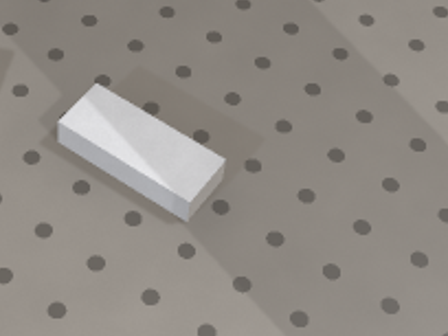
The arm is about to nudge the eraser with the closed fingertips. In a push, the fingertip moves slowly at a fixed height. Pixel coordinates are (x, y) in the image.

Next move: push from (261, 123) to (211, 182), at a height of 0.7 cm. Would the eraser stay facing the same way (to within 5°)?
No.
